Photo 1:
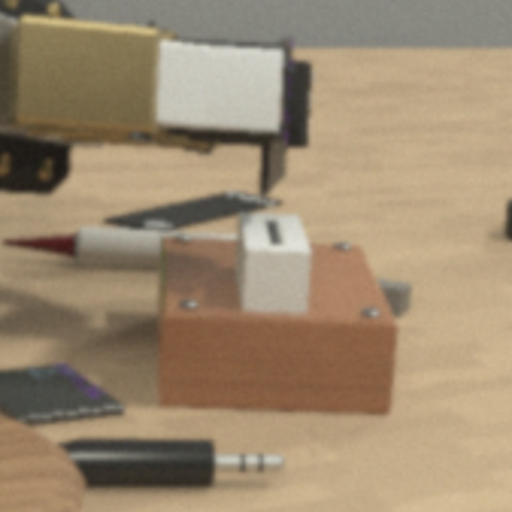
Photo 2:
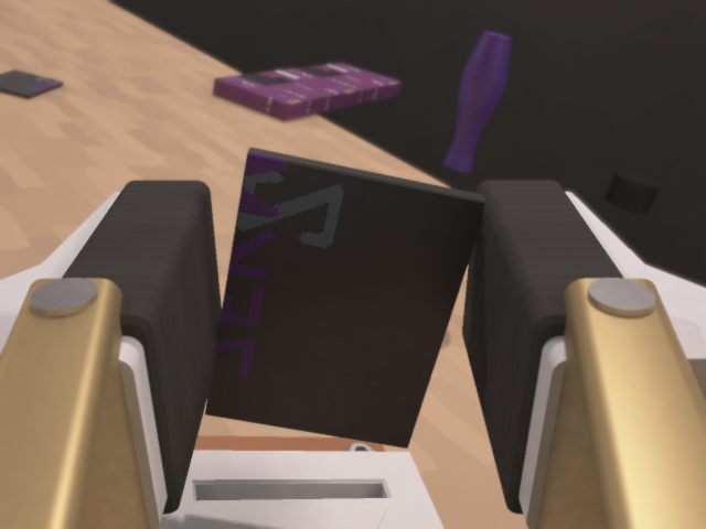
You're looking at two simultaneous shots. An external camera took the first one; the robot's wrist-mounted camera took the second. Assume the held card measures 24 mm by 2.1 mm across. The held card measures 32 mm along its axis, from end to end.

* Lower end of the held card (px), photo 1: (272, 184)
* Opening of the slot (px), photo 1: (273, 231)
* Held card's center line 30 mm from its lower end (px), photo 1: (280, 52)
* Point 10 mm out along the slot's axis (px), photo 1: (276, 188)
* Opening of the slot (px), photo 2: (295, 489)
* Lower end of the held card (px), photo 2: (307, 427)
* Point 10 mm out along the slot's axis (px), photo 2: (310, 426)
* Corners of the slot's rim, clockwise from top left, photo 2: (195, 482), (383, 481), (388, 495), (196, 498)
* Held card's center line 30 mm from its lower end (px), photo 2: (364, 192)
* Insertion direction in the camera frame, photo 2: [-0.22, 0.88, 0.43]
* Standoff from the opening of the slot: 11 mm
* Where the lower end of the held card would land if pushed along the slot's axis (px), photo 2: (290, 494)
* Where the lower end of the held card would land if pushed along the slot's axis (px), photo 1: (269, 230)

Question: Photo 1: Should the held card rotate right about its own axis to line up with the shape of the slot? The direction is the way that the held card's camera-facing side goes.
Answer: Yes

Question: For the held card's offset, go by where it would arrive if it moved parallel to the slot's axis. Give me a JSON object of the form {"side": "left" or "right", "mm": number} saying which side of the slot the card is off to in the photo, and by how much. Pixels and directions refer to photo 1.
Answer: {"side": "left", "mm": 1}

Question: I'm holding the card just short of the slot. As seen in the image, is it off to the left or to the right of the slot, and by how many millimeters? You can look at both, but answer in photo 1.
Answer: To the left, 1 mm

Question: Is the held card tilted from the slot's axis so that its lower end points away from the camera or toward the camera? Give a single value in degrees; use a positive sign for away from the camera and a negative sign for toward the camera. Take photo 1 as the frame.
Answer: 0

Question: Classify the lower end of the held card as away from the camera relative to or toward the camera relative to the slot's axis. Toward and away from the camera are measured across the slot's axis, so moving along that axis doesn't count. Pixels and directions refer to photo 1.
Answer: Away

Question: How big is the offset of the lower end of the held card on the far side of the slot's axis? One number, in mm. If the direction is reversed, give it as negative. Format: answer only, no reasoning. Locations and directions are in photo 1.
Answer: 1
